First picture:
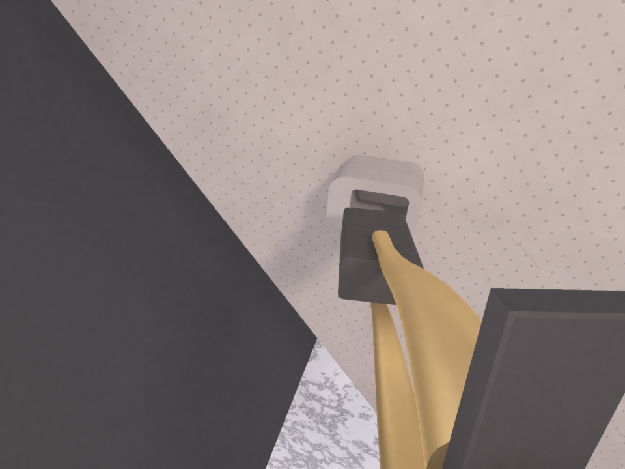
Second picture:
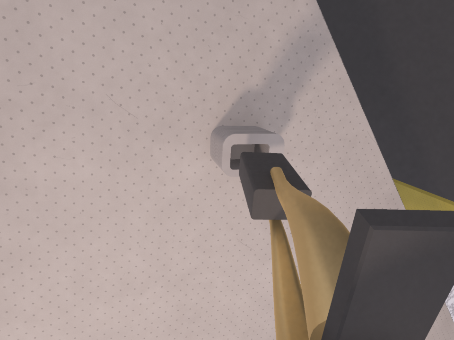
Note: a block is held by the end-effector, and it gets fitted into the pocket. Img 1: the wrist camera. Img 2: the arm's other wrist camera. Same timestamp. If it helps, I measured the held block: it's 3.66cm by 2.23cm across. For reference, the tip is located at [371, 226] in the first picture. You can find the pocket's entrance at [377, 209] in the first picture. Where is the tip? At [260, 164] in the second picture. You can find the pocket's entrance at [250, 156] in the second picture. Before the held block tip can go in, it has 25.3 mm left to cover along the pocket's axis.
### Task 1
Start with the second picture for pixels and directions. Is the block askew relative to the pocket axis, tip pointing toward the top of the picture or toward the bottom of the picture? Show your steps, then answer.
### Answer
Tip at [260, 164]
50 mm back along its center line: [275, 193]
If it were straight, that would be at [290, 185]
The difference has a component of 7.2 px toward the bottom of the picture
At about 1.38 px/mm, that's 7.2 / 1.38 = 5.2 mm
Its back end leans asin(5.2 / 50) = 6° that way, so its tip points toward the top of the picture
Final answer: Up

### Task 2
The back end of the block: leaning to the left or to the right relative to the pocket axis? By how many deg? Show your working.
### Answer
Tip at [260, 164]
50 mm back along its center line: [275, 193]
If it were straight, that would be at [290, 185]
The difference has a component of 14.0 px to the left
At about 1.35 px/mm, that's 14.0 / 1.35 = 10.4 mm
Its back end leans asin(10.4 / 50) = 12° that way, so its tip points to the right
Final answer: Left, 12°

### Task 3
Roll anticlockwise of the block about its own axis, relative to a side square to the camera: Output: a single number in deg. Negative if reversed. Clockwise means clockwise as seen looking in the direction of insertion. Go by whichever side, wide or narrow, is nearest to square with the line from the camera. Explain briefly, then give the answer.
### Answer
Across its tip, its midline runs from [239, 164] to [281, 165]
Square to the camera, that would run from [241, 174] to [280, 155]
So it's rolled about 31° clockwise
Final answer: -31
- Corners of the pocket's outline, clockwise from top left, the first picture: [351, 188], [410, 198], [403, 230], [348, 219]
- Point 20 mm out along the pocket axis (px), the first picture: [373, 223]
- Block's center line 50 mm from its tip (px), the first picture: [377, 267]
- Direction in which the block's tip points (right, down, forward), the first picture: [0.09, -0.41, 0.91]
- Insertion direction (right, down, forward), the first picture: [0.29, -0.49, 0.82]
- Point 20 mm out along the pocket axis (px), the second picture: [258, 162]
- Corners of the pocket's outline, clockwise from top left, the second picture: [231, 144], [269, 143], [267, 168], [229, 169]
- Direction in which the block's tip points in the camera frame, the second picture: [-0.08, -0.41, 0.91]
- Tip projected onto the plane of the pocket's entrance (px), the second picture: [249, 157]
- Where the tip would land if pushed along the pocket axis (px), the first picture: [377, 209]

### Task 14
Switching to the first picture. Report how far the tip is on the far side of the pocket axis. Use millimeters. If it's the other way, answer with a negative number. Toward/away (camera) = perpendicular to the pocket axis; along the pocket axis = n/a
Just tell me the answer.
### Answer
-0.3
